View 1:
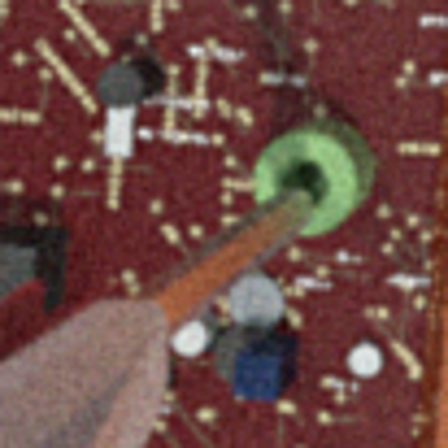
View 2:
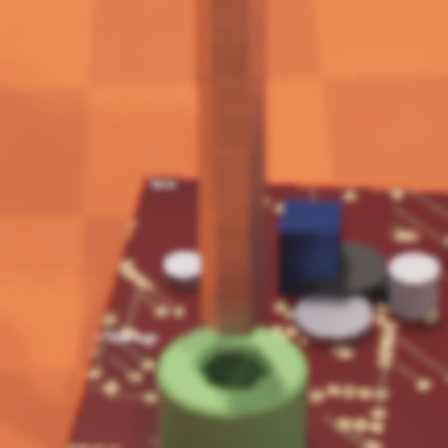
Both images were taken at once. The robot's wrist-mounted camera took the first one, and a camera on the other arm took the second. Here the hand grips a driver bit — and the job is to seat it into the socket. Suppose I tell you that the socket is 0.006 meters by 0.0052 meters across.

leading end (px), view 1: (294, 208)
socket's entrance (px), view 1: (303, 184)
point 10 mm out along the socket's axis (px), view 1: (273, 206)
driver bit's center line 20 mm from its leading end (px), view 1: (226, 259)
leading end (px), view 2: (234, 322)
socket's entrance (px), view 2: (232, 366)
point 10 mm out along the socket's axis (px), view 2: (230, 268)
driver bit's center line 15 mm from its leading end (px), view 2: (232, 171)
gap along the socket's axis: 3 mm
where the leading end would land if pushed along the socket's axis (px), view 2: (234, 350)
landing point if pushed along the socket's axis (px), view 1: (302, 201)

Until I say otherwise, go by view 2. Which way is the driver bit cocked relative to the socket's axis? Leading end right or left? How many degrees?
0°

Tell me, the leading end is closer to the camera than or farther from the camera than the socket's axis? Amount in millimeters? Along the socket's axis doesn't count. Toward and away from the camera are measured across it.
2 mm farther

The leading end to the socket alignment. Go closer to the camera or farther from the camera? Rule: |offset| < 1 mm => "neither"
closer

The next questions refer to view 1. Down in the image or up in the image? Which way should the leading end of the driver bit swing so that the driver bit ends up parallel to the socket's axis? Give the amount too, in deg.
0°
